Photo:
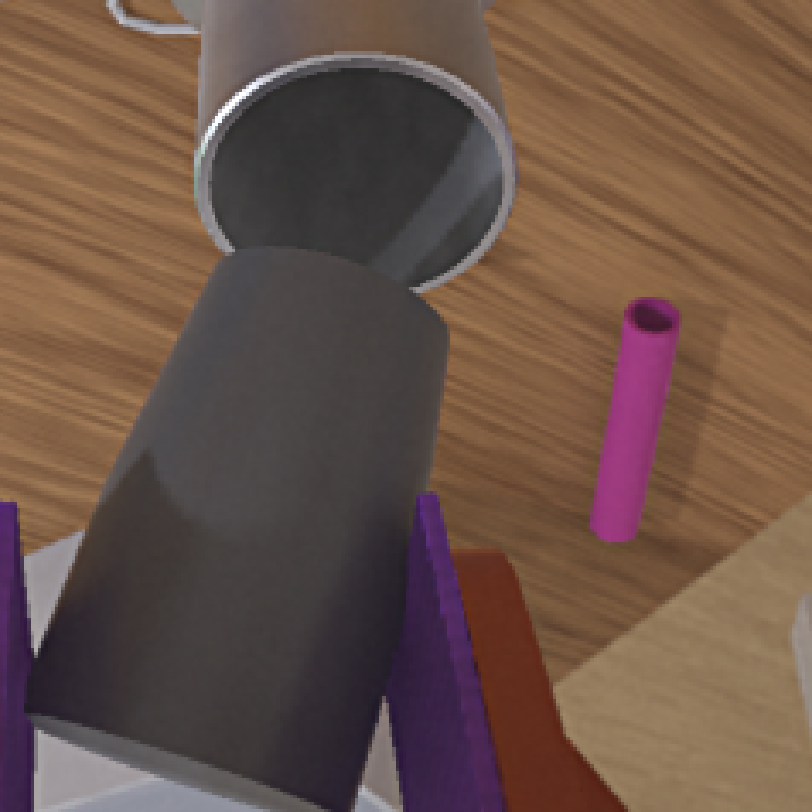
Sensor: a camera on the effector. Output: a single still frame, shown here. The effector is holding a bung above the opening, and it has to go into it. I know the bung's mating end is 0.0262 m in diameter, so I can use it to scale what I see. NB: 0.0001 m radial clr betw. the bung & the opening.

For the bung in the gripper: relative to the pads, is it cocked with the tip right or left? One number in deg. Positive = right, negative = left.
20
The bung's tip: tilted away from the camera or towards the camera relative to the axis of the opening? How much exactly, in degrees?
towards, 21°
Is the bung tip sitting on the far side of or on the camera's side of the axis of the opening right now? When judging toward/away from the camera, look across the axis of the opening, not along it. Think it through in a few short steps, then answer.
Tip at (330, 311), opening at (356, 190)
Gap along the axis ≈ 12.3 mm
Pushed straight in, it lands at (325, 218)
Its miss has a component of 27.1 px away from the camera
Scale that way ≈ 8.52 px/mm
Offset = 27.1 / 8.52 = 3.2 mm
Answer: far side
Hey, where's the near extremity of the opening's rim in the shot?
(349, 68)
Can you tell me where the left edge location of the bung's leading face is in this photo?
(212, 282)
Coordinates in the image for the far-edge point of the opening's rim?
(362, 297)
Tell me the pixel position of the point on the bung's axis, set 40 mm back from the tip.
(183, 762)
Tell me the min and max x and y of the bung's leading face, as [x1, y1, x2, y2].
[211, 246, 450, 368]
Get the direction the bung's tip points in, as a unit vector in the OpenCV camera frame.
[0.32, -0.93, 0.20]
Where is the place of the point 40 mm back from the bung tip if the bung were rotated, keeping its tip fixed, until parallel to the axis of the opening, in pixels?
(342, 722)
